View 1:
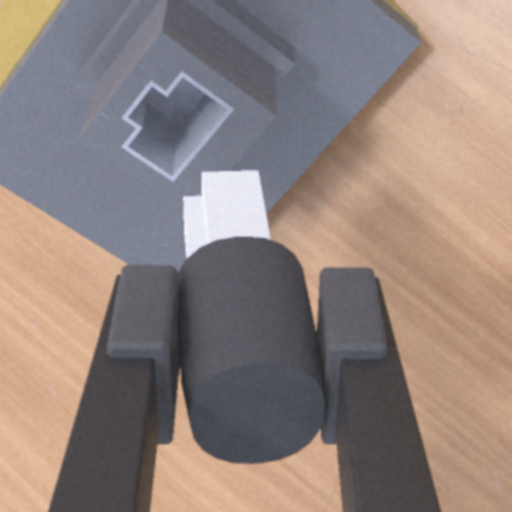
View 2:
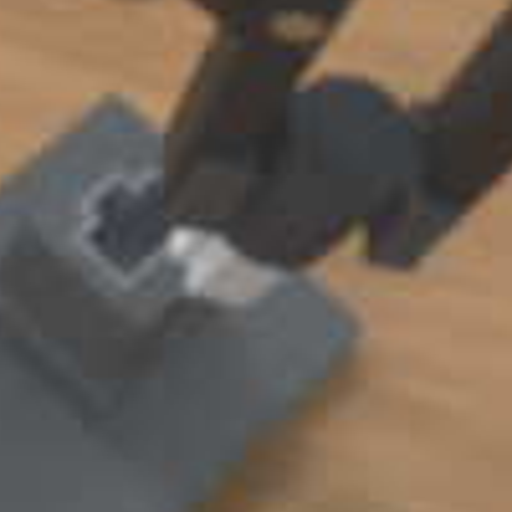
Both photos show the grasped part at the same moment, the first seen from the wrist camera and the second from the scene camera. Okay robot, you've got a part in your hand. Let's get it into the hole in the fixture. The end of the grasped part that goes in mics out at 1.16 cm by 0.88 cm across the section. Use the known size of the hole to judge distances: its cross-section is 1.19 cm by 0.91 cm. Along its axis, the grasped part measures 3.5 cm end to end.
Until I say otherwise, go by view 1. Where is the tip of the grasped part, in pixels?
(229, 211)

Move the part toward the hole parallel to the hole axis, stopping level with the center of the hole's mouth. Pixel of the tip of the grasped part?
(231, 172)

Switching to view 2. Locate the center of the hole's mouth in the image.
(139, 226)

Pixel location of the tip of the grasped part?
(220, 249)

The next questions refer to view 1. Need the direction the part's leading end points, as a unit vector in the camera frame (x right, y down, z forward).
[-0.14, -0.64, 0.76]

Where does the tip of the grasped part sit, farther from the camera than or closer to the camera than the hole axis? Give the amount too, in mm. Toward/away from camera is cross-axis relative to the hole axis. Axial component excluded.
5.4 mm farther

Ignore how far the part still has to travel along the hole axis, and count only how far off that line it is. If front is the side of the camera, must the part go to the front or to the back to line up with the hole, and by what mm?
To the front, 5.4 mm.

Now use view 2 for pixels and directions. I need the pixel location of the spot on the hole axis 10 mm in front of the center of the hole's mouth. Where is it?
(164, 188)

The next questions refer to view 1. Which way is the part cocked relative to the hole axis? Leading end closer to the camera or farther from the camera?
closer

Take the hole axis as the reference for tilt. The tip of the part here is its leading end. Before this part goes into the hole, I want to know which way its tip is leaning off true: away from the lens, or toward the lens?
Toward the lens

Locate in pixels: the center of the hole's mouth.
(177, 128)

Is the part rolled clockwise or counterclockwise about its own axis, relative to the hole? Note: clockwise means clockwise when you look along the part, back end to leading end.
counterclockwise

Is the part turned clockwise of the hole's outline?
No.

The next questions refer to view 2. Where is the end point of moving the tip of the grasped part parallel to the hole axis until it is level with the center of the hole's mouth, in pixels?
(194, 286)

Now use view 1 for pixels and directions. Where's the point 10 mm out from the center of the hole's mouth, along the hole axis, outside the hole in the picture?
(172, 165)

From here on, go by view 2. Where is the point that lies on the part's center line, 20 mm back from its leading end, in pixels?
(293, 188)

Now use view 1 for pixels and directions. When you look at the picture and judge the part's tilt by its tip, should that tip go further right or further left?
The tip should go further right.

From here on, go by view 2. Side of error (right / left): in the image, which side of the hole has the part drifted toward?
Right

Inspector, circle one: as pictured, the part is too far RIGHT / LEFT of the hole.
Right
